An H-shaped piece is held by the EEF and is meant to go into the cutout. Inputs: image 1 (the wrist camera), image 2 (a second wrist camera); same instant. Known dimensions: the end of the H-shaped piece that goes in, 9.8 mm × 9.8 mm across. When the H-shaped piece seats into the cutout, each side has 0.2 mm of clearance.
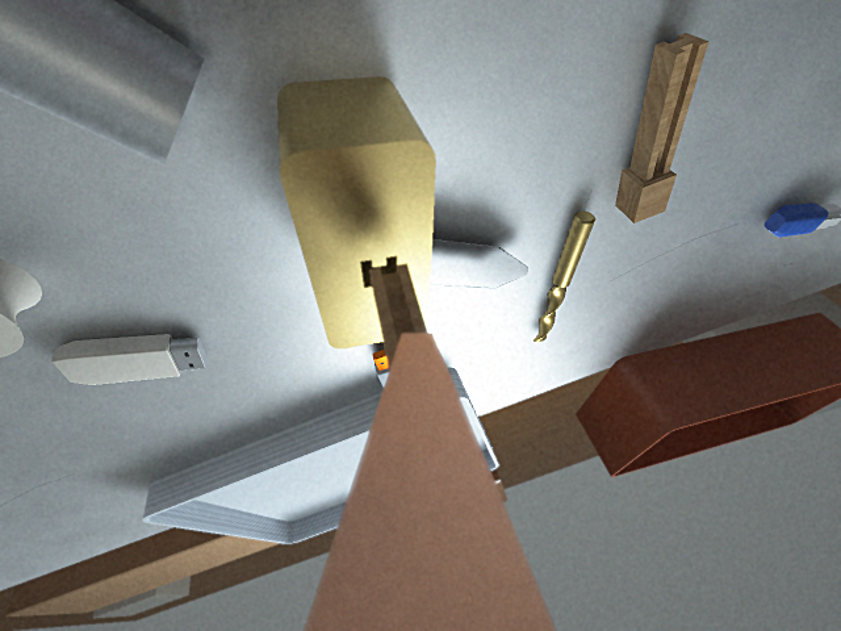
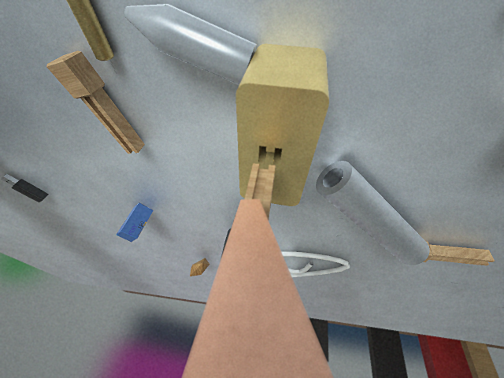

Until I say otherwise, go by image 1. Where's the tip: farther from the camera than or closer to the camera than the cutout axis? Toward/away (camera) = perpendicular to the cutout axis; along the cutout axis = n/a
closer
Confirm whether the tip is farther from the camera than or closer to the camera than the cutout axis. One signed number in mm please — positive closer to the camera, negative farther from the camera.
+3.6
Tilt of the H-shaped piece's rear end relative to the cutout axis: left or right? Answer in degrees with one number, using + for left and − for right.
+2
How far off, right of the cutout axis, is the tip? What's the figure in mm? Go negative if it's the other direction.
+2.0
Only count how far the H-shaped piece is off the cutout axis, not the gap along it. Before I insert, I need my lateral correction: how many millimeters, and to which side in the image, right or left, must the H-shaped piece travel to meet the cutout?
2.0 mm, left
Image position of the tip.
(389, 279)
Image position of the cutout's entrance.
(380, 272)
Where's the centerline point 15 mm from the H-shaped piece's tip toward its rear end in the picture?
(400, 323)
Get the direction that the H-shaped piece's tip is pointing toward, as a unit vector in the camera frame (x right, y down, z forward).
[-0.23, -0.77, 0.60]
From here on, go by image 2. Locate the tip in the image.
(263, 172)
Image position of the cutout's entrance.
(269, 155)
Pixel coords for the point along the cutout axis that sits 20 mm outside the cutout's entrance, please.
(263, 188)
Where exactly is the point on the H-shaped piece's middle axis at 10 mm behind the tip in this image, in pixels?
(260, 188)
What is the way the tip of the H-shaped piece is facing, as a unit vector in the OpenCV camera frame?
[0.16, -0.73, 0.66]
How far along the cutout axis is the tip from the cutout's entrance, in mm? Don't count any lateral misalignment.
7.2 mm
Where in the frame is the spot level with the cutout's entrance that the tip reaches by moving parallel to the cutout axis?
(266, 161)
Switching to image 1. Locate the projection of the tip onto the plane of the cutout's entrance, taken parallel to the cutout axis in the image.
(384, 261)
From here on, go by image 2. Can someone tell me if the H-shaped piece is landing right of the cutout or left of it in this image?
It's landing left of it.
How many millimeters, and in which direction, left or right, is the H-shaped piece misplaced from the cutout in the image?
1.1 mm, left
